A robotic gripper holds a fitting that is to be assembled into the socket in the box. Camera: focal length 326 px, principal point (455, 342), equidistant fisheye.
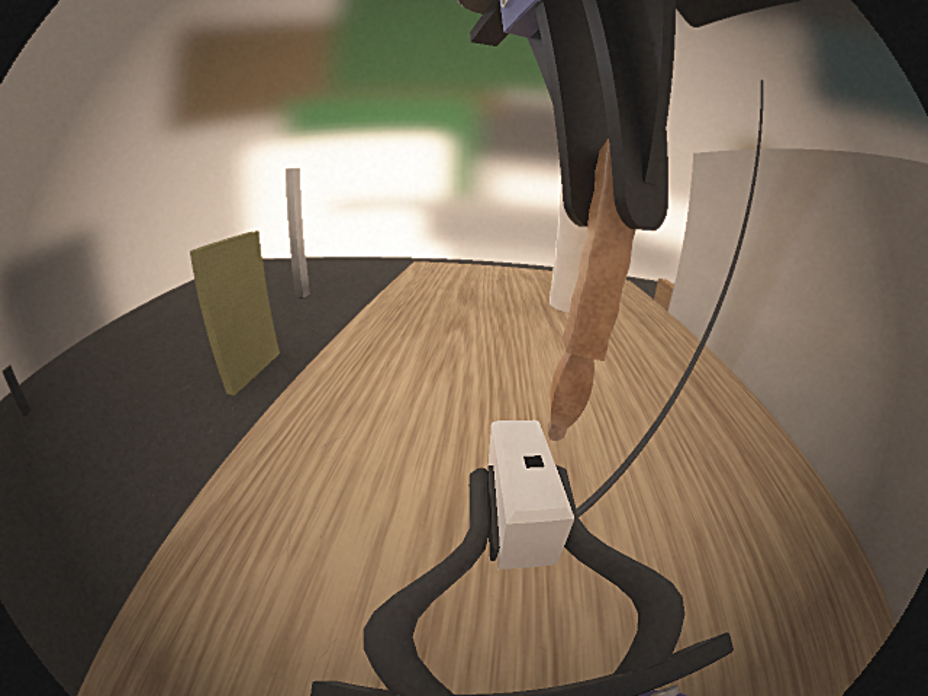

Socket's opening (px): (533, 461)
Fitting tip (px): (553, 438)
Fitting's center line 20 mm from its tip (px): (580, 355)
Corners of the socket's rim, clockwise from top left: (524, 456), (540, 455), (543, 466), (526, 467)
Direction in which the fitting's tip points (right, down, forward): [-0.16, 0.93, 0.32]
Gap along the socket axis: 9.9 mm
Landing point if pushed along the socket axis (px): (546, 471)
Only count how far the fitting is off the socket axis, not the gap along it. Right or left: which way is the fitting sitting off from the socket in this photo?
right
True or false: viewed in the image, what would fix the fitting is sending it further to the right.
False
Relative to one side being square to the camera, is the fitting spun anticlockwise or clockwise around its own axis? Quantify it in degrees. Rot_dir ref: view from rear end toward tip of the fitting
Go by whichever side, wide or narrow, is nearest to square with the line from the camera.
Hard to tell from this view: probably between 5° clockwise and 31° anticlockwise. I'd look again from closer, or from another side.
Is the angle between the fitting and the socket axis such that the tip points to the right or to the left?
Left
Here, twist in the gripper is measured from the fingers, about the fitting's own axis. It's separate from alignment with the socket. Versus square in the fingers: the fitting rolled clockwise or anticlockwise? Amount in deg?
Unclear from this view: probably between 53° clockwise and 16° clockwise. I'd look again from closer, or from another side.
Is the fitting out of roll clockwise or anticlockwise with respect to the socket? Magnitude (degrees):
Can't tell exactly from this view: probably between 44° clockwise and 8° clockwise. I'd look again from closer, or from another side.
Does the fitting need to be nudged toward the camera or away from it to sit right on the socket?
Away from it
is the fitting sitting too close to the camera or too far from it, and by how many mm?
too close to the camera, 2.9 mm
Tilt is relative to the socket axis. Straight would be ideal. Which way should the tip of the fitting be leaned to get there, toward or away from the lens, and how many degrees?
Away from the lens, 3°
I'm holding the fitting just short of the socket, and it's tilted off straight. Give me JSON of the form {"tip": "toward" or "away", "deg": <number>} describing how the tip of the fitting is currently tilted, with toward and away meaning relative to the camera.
{"tip": "toward", "deg": 3}
